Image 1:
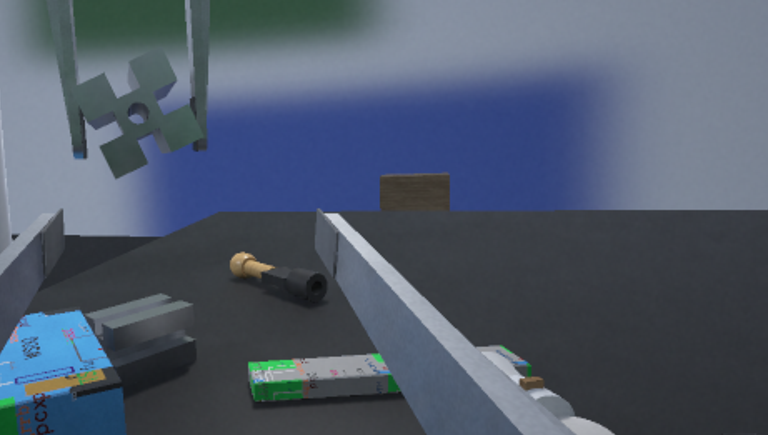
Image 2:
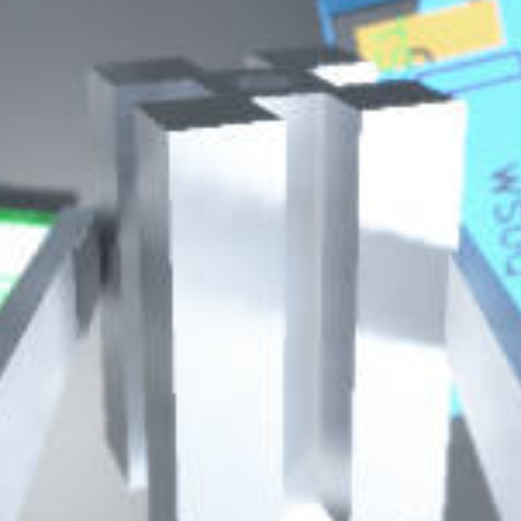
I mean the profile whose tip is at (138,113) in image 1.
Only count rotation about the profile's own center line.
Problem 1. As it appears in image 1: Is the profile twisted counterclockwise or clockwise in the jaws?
Counterclockwise
